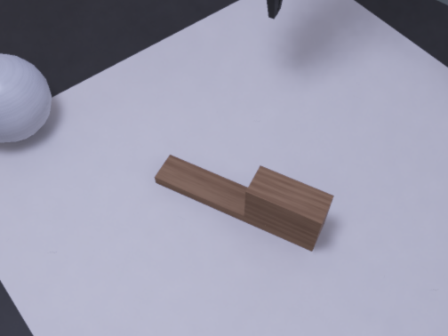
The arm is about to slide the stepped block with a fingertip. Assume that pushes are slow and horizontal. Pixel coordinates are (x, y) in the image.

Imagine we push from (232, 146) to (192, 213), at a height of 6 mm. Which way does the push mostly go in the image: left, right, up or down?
down

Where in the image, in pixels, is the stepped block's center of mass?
(268, 204)

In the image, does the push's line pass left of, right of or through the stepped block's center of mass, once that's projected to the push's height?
Left of it

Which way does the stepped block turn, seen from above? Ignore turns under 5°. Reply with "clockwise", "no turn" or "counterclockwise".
counterclockwise
